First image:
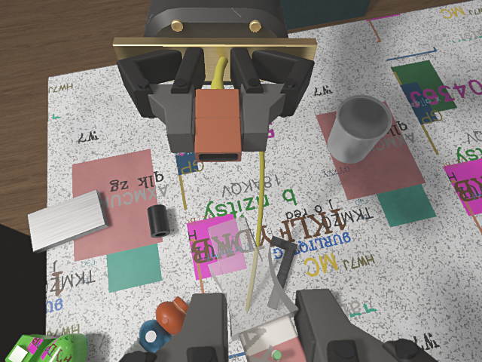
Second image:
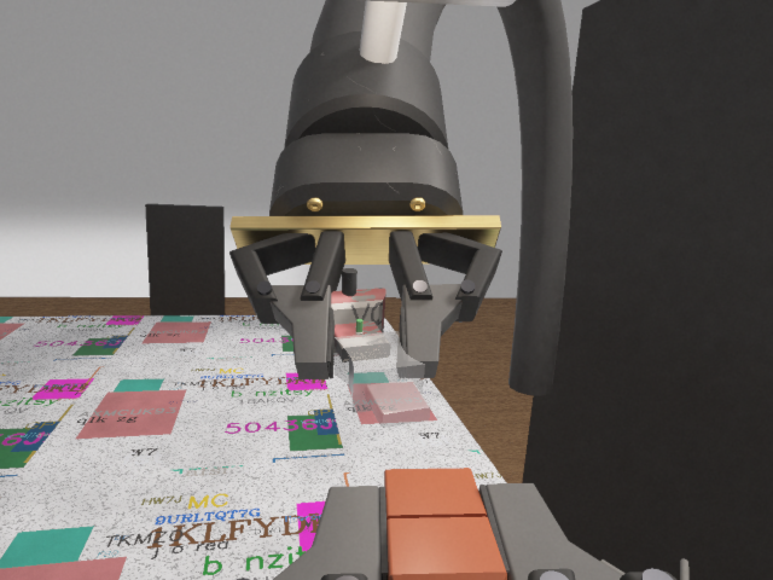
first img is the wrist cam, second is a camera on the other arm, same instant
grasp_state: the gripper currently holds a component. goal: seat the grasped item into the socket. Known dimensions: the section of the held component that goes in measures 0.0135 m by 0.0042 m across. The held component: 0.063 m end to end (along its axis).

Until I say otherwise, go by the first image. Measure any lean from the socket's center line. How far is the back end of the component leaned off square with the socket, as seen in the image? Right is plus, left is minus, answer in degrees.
17°

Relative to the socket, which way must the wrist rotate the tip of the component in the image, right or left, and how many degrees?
Right, 17 degrees

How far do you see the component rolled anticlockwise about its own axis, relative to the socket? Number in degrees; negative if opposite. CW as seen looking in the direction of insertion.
2

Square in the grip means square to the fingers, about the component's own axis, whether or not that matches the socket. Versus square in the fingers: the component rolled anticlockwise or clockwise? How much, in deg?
3 deg anticlockwise

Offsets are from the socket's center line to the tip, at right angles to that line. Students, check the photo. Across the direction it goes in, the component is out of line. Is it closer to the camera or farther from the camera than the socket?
Closer

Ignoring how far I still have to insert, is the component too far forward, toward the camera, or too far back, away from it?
It's too far forward.

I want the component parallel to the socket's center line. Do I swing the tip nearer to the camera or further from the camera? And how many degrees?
10 deg nearer
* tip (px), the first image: (226, 223)
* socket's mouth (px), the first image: (218, 157)
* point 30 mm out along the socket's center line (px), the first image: (219, 234)
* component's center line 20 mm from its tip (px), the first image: (246, 278)
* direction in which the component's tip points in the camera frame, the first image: [-0.34, -0.80, 0.50]
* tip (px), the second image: (406, 417)
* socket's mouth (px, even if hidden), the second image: (427, 487)
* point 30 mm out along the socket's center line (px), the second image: (415, 420)
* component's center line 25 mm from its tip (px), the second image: (376, 368)
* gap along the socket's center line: 27.0 mm
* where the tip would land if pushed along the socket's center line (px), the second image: (415, 477)
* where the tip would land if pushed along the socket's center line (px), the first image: (224, 154)

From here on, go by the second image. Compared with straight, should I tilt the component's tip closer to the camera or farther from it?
Closer to the camera.

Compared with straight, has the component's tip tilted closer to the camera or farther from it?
Farther from the camera.
